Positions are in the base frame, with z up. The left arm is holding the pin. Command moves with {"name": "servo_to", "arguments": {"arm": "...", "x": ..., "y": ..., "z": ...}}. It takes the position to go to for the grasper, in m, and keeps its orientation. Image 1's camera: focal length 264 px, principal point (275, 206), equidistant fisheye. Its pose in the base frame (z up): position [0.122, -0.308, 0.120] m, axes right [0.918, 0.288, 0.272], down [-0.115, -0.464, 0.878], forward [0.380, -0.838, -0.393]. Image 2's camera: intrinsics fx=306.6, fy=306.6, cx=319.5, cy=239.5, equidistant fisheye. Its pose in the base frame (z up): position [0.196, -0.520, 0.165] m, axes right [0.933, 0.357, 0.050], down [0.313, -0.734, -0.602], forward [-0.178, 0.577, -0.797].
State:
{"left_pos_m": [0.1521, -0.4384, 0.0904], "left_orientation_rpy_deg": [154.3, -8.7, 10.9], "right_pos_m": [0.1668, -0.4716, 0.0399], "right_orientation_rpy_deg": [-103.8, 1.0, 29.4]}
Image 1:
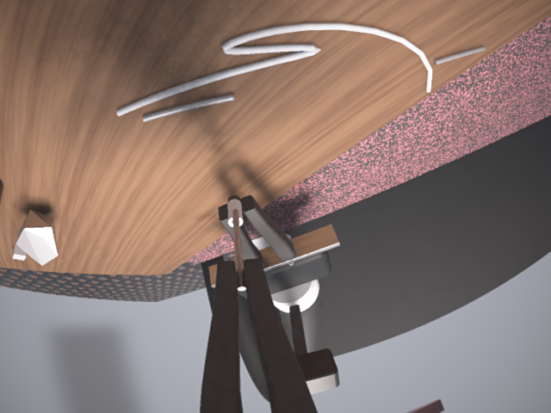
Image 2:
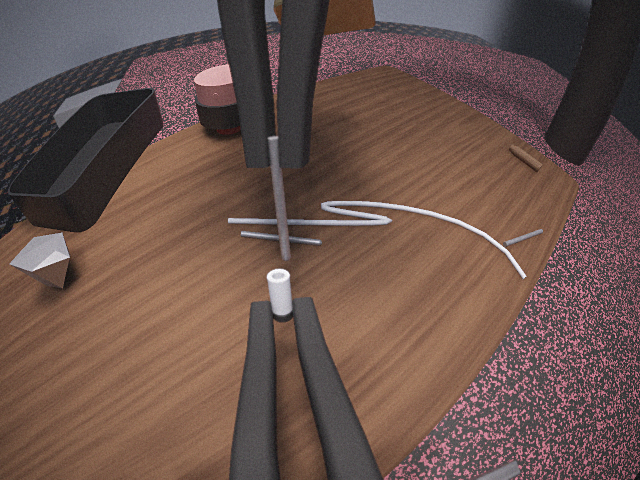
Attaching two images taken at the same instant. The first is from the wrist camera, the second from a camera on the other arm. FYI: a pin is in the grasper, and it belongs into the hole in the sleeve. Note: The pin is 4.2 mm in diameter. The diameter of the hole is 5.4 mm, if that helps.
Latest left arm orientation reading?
[154.3, -8.7, 10.9]
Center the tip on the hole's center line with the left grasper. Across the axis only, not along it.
{"name": "servo_to", "arguments": {"arm": "left", "x": 0.1531, "y": -0.4488, "z": 0.0948}}
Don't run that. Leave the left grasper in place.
{"name": "servo_to", "arguments": {"arm": "left", "x": 0.1521, "y": -0.4384, "z": 0.0904}}
